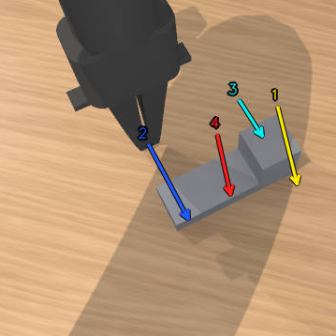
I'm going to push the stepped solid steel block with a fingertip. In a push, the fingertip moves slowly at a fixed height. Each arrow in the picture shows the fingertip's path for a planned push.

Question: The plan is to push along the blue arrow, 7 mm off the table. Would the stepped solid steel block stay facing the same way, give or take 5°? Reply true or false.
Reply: false
